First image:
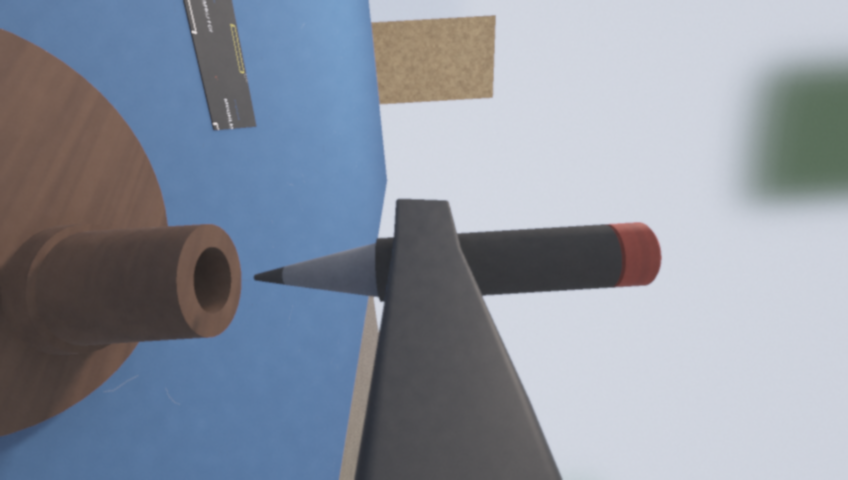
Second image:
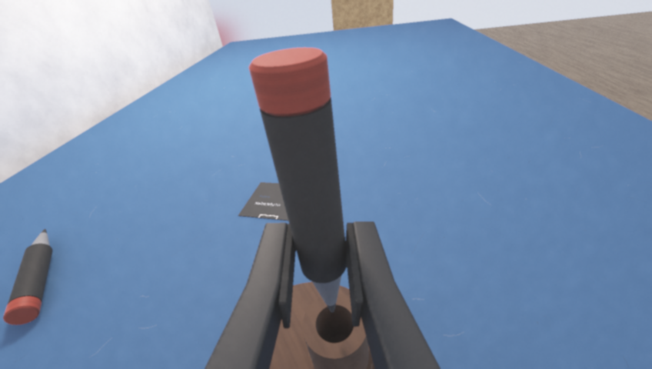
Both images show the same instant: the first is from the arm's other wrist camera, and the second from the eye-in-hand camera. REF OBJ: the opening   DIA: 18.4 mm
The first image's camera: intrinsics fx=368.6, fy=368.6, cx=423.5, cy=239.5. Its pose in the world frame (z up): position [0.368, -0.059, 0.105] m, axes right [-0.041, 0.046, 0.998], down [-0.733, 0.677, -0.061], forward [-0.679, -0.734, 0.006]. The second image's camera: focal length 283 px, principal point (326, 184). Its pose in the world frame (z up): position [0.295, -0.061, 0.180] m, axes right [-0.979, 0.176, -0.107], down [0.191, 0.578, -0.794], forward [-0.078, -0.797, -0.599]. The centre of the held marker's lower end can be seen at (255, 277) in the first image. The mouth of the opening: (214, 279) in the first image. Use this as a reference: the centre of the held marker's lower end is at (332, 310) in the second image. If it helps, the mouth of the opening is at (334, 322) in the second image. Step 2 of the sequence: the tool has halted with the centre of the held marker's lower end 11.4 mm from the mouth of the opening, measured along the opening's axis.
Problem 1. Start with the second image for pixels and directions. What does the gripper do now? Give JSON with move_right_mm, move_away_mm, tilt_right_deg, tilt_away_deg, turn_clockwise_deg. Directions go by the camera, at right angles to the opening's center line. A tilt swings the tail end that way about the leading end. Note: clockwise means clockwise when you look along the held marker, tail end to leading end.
{"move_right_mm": 0.0, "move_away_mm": 0.1, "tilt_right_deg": 0, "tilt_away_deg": 0, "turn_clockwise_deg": 0}
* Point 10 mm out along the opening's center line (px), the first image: (250, 277)
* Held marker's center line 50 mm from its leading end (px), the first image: (435, 266)
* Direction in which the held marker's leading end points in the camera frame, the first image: [-1.00, 0.06, -0.01]
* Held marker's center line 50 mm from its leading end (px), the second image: (318, 234)
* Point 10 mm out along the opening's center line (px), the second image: (332, 311)
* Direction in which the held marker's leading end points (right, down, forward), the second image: [0.11, 0.79, 0.60]
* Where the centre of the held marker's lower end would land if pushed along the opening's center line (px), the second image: (334, 323)
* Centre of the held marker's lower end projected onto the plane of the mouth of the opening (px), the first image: (213, 280)
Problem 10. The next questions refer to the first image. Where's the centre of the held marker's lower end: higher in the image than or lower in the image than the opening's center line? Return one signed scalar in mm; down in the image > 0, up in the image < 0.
0.0
